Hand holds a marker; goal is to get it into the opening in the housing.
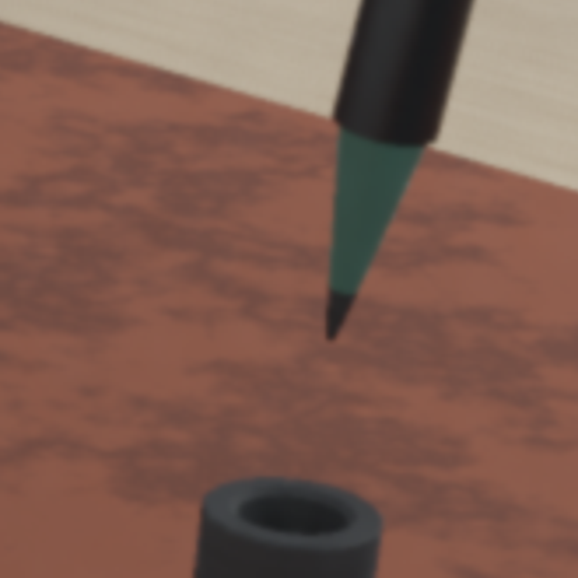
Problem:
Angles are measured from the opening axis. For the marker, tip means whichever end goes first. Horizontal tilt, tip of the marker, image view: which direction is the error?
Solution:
Left
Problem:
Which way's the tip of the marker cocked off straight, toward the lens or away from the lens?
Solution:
Away
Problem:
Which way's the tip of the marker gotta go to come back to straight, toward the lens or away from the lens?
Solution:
Toward
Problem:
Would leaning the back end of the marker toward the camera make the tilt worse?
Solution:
Yes
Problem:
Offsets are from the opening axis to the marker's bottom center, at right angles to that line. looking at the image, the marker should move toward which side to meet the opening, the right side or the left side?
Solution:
the left side
